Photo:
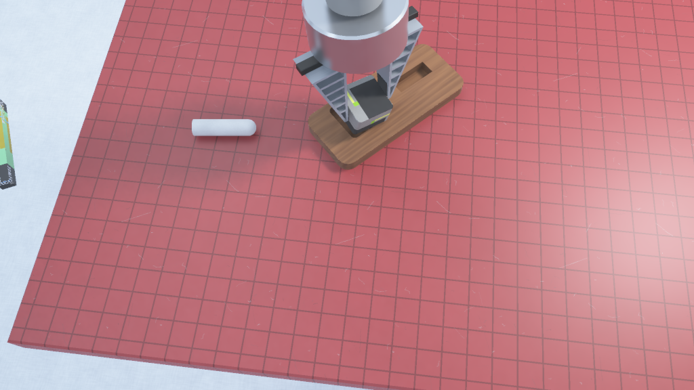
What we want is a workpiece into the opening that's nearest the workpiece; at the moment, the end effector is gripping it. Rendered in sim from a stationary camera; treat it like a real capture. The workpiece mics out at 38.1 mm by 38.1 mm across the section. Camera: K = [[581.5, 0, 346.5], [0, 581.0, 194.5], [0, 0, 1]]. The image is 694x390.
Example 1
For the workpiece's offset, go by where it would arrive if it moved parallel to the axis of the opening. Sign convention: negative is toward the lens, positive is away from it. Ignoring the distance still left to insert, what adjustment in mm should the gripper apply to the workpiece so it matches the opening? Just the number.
2.3
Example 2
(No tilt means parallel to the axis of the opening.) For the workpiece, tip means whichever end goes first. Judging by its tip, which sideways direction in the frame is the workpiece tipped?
Left
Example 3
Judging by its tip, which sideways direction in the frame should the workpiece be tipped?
Right
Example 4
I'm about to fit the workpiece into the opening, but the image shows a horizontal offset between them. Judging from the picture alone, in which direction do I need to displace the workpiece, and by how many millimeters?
Left, 2.4 mm.
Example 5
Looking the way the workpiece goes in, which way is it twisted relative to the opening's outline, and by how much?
Clockwise, 6°
